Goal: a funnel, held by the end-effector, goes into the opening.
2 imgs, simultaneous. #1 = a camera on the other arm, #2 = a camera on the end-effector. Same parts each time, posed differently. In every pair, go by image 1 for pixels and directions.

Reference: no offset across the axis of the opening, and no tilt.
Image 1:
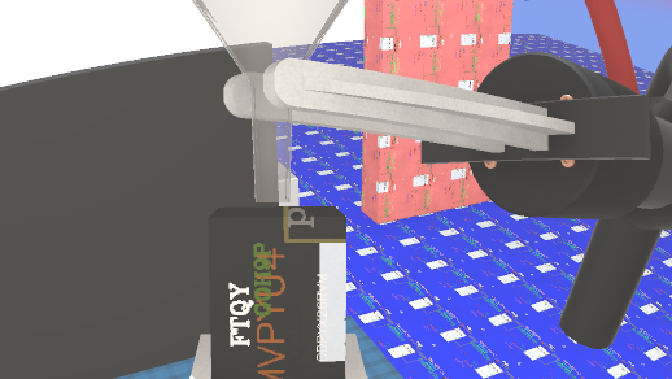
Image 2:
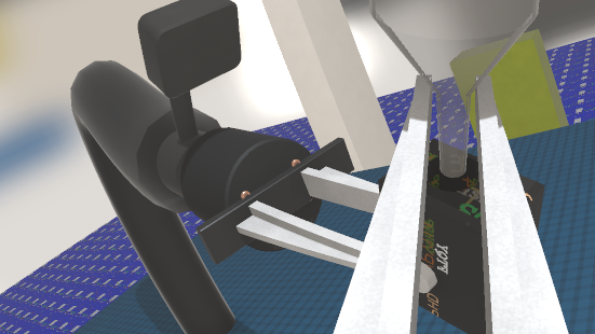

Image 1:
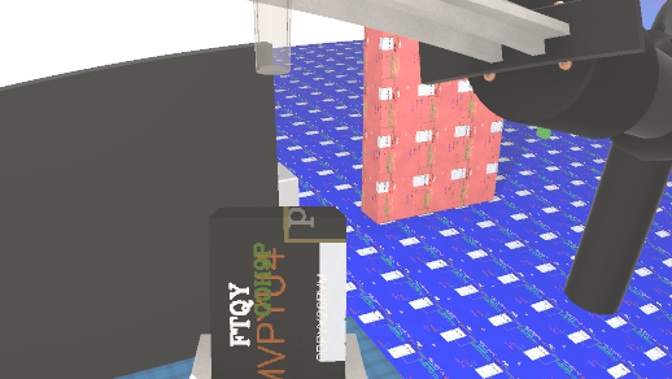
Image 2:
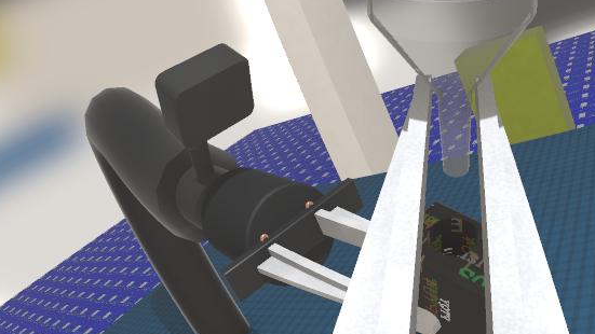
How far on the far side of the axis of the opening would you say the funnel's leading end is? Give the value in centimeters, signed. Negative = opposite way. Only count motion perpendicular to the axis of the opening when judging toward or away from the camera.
0.2

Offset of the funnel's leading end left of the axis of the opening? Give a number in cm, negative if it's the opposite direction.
0.0
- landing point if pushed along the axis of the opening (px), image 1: [274, 206]
